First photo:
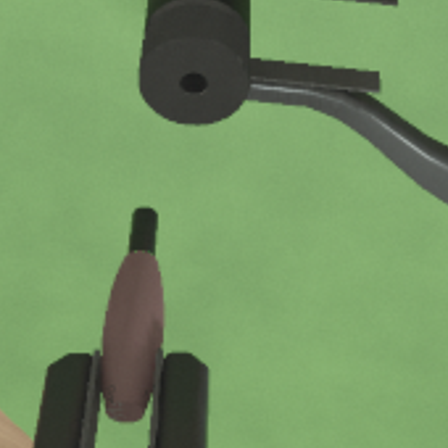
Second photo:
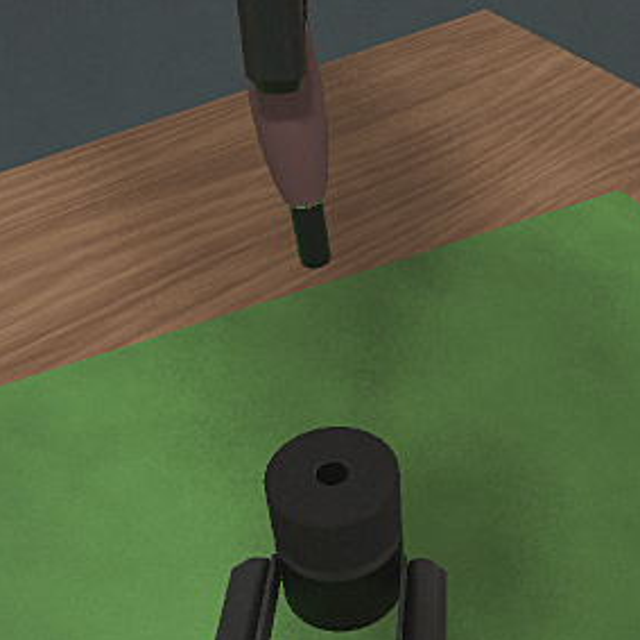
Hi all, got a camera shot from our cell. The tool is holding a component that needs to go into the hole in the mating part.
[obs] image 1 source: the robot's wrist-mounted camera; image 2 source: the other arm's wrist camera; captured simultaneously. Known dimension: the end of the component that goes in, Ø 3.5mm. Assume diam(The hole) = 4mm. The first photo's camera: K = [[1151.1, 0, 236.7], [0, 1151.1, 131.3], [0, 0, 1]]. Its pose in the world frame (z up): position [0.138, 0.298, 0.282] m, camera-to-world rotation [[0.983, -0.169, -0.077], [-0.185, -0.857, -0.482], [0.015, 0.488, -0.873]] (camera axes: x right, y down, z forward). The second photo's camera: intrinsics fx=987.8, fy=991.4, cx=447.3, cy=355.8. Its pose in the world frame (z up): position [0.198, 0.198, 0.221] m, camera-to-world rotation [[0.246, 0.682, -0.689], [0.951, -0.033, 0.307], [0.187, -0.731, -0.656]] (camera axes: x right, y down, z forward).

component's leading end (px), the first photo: (145, 215)
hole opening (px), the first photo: (193, 84)
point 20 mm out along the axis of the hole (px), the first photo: (187, 173)
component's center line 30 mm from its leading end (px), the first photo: (125, 411)
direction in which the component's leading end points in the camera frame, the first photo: [0.02, -0.69, 0.73]
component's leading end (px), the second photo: (315, 259)
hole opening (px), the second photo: (331, 472)
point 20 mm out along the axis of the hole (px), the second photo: (317, 351)
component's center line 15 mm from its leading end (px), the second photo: (293, 137)
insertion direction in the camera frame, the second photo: [0.00, 0.76, 0.66]
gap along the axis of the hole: 28.8 mm
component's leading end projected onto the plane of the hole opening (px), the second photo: (336, 442)
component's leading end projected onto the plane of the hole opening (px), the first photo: (159, 81)

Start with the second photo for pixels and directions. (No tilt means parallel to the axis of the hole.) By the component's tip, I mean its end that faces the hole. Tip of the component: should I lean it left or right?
Left.

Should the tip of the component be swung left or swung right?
It should be swung left.

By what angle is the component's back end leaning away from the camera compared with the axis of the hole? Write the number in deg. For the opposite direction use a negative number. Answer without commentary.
1

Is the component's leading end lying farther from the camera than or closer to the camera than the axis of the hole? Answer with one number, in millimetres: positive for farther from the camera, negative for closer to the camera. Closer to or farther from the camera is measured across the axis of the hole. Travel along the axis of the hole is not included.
5.0

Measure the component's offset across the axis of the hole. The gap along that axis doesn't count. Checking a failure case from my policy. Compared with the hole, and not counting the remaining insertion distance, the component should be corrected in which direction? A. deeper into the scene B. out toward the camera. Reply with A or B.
B

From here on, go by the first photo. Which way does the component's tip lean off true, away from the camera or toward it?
Toward

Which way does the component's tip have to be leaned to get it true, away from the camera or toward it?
Away
